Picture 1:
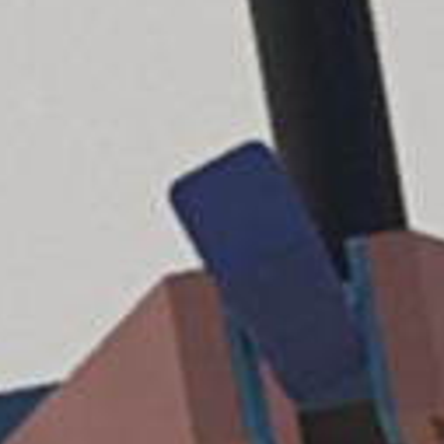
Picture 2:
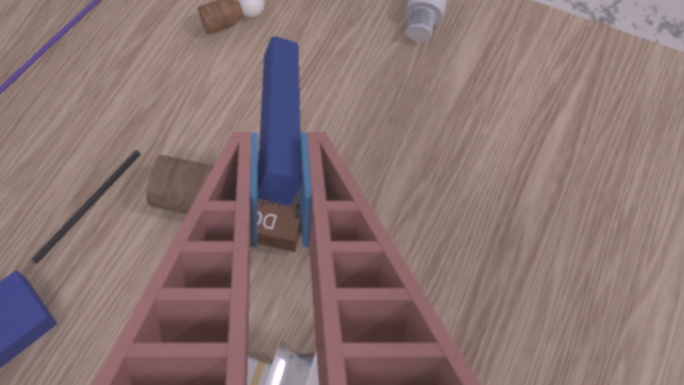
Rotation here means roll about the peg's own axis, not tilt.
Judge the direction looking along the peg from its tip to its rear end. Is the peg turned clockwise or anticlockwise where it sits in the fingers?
Anticlockwise
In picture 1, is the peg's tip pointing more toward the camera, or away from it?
Toward
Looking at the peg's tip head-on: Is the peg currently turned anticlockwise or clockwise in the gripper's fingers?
Anticlockwise
